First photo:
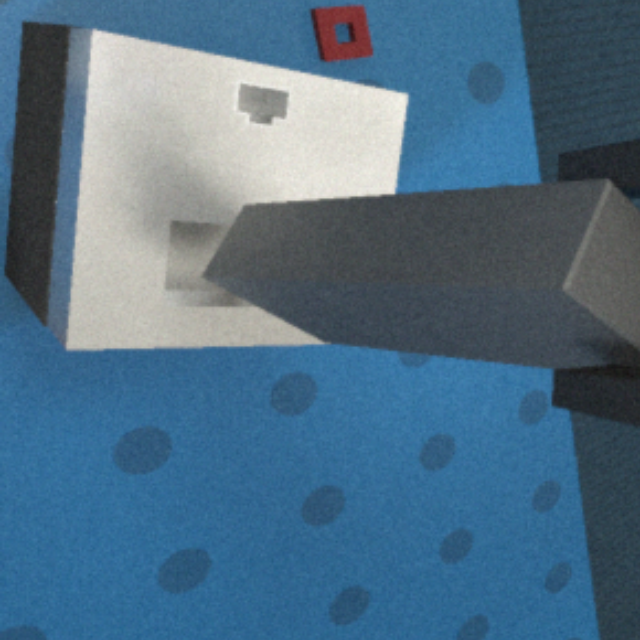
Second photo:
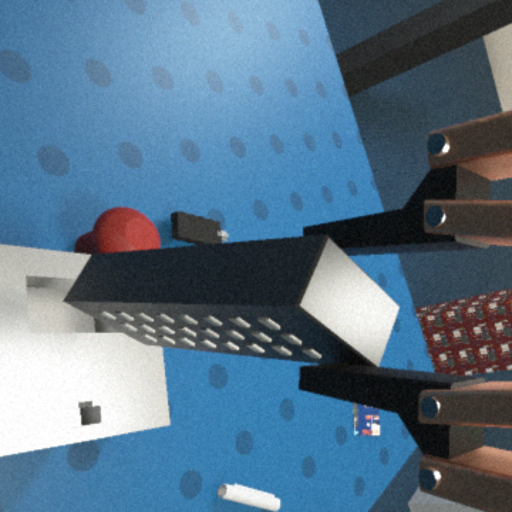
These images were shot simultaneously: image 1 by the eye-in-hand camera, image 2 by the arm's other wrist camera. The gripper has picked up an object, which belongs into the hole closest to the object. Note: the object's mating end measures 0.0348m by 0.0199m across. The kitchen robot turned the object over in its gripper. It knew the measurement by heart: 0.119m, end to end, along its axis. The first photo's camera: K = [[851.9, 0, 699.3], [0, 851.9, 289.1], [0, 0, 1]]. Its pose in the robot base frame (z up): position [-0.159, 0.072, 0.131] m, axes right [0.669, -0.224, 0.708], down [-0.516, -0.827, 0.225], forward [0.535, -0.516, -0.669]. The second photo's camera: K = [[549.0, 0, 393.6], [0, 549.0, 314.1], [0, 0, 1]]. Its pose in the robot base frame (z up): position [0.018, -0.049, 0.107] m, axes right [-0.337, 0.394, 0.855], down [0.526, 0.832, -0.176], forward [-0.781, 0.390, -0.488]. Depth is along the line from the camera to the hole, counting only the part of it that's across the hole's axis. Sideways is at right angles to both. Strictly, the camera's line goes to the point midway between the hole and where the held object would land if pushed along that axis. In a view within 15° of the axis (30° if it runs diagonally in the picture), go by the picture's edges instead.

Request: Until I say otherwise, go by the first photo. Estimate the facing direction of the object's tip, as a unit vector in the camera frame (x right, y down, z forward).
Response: [-0.80, -0.03, 0.59]
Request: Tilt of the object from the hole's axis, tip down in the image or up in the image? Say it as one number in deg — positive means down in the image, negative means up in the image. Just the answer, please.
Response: 13
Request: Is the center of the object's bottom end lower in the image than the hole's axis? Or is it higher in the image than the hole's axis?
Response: higher
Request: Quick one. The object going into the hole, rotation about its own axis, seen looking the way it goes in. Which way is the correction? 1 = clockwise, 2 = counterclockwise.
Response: 2
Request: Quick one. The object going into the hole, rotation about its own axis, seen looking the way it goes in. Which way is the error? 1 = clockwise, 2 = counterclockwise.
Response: 1
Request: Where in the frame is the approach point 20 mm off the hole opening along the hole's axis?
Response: (272, 283)
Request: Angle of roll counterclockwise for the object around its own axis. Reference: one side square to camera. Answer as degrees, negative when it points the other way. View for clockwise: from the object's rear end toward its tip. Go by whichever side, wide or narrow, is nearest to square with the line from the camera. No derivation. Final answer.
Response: -28
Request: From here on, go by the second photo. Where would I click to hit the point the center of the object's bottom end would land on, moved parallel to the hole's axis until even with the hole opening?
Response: (77, 314)
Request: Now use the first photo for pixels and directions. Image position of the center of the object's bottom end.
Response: (285, 276)
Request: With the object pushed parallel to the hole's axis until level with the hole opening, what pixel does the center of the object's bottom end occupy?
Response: (246, 254)
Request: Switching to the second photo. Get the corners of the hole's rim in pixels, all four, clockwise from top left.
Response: (25, 275), (117, 282), (121, 332), (29, 333)
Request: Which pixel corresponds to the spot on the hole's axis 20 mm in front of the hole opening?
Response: (106, 296)
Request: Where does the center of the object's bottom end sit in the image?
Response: (118, 301)
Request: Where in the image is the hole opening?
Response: (76, 305)
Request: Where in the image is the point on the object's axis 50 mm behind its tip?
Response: (195, 303)
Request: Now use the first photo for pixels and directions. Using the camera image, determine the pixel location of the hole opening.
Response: (244, 266)
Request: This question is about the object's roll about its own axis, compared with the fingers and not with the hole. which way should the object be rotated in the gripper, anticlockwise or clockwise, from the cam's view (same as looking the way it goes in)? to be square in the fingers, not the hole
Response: anticlockwise
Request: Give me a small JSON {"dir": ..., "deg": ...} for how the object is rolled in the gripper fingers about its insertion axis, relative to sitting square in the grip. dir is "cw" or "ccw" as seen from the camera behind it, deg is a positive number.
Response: {"dir": "cw", "deg": 28}
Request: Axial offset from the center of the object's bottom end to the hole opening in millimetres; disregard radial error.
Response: 27.5 mm
